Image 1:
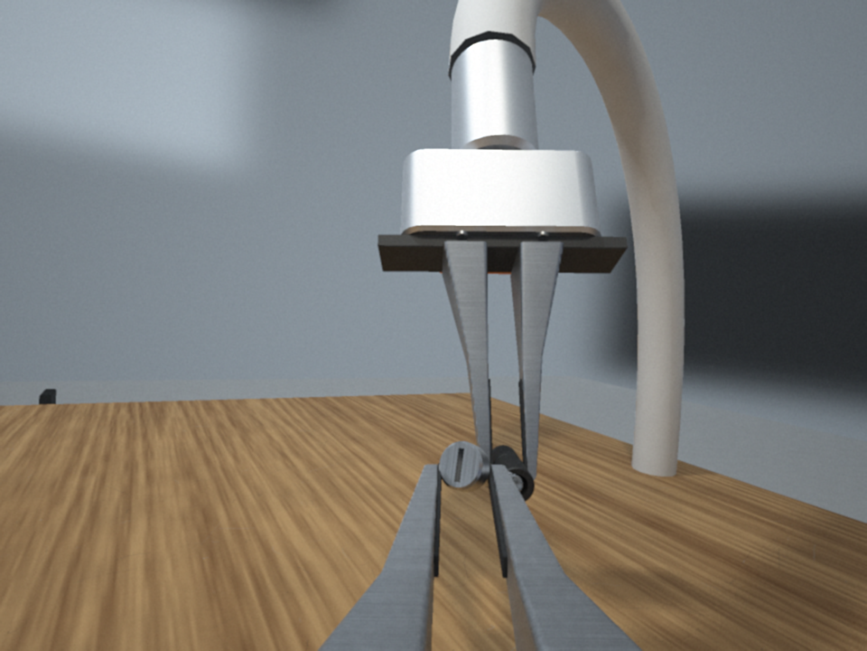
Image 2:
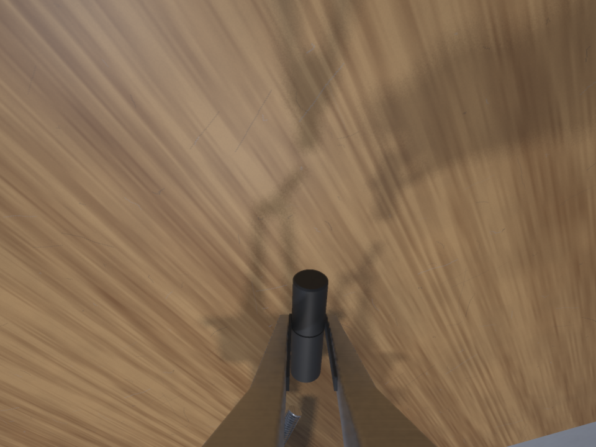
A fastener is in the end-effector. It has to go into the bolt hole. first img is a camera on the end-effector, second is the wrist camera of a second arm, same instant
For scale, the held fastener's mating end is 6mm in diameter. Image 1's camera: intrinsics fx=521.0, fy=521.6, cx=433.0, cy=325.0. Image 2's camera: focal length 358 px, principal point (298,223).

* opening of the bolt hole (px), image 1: (516,485)
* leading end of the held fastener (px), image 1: (513,484)
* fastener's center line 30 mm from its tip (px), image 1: (471,469)
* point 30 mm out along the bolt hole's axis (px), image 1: (530,513)
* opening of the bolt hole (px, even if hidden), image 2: (305,370)
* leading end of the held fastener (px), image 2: (295,410)
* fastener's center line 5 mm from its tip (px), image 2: (289,420)
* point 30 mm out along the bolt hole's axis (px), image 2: (302,417)
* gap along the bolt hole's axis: 18.3 mm
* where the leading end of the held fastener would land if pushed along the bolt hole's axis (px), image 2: (296,380)
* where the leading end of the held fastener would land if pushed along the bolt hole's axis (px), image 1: (506,471)
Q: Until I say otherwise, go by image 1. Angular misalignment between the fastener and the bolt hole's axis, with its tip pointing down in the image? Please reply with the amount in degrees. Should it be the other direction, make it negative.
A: 19
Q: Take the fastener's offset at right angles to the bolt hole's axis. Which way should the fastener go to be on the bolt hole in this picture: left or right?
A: right
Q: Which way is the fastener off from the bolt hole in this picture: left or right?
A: left
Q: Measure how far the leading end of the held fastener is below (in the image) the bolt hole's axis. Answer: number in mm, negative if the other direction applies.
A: -4.7
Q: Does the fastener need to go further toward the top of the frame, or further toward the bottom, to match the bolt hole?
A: Further toward the bottom
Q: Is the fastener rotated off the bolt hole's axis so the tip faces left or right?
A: right
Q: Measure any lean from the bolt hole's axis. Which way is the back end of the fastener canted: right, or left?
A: It's canted left.
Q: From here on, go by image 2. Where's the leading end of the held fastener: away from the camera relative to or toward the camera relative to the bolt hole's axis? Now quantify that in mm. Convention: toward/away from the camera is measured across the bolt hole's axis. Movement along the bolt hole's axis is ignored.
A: toward, 4.8 mm
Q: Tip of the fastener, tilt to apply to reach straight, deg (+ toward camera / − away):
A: 22°
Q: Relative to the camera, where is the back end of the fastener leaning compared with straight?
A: Toward the camera
